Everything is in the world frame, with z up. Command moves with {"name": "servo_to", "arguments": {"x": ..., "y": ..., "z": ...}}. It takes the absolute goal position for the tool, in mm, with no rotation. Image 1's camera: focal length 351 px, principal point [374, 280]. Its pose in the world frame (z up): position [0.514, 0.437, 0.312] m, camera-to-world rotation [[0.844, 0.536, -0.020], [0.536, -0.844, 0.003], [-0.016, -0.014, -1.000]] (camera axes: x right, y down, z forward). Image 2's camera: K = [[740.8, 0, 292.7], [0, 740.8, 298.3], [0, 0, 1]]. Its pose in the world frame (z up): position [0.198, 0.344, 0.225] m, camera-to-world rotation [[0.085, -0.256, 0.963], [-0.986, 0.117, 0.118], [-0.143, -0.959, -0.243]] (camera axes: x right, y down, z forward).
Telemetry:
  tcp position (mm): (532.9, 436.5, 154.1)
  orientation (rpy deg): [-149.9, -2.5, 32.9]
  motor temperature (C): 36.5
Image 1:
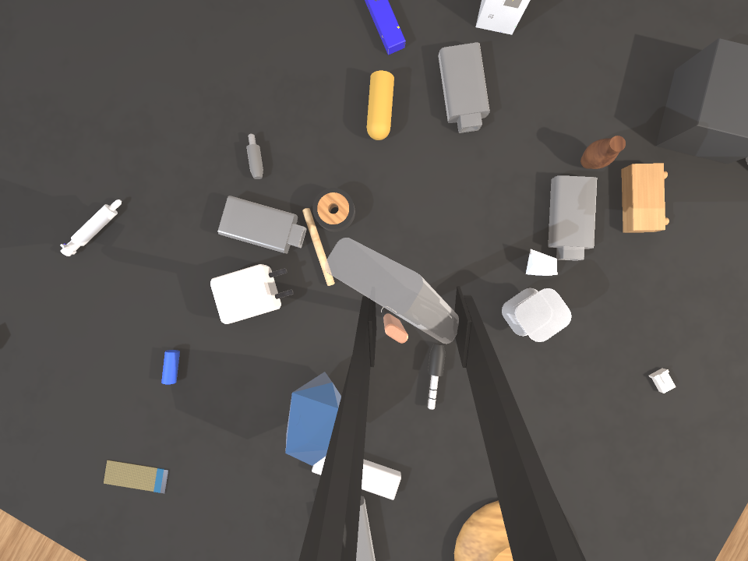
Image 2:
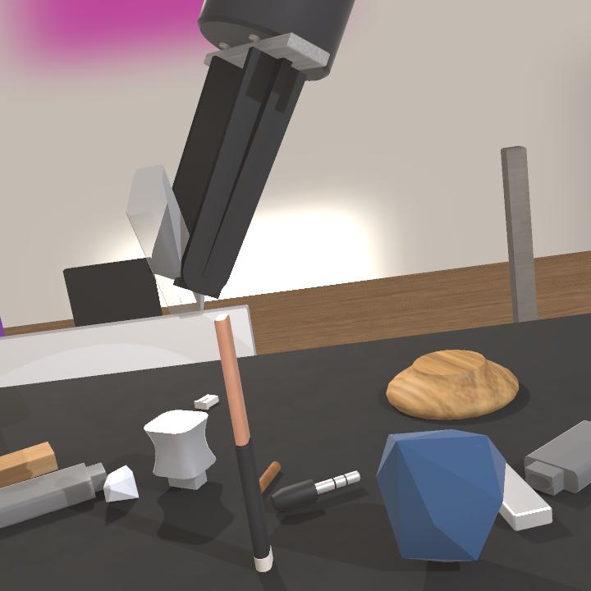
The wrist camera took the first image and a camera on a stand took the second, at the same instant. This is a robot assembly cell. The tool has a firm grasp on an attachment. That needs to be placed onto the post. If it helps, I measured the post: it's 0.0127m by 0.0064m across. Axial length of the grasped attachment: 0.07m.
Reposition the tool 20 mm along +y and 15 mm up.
{"name": "servo_to", "arguments": {"x": 532.9, "y": 456.5, "z": 169.1}}
